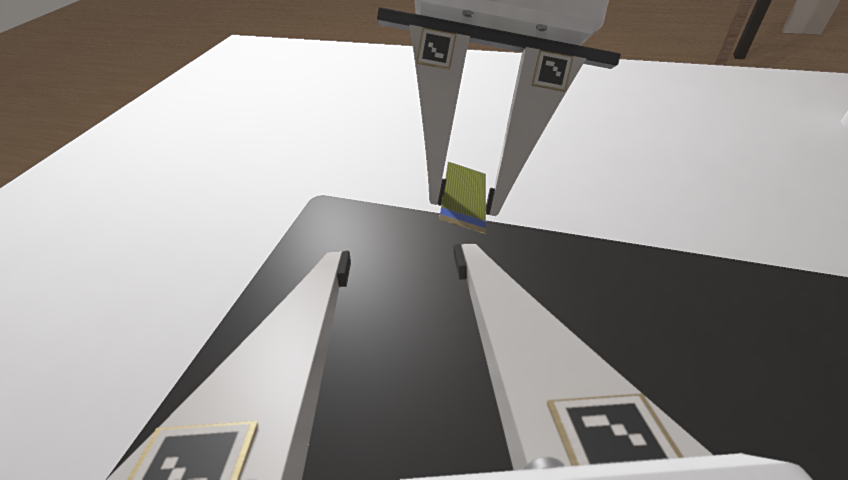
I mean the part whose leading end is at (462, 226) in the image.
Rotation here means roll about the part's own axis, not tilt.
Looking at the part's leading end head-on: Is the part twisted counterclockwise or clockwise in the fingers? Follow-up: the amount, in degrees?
8° clockwise
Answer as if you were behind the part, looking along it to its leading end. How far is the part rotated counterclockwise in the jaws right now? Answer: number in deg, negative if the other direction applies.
8
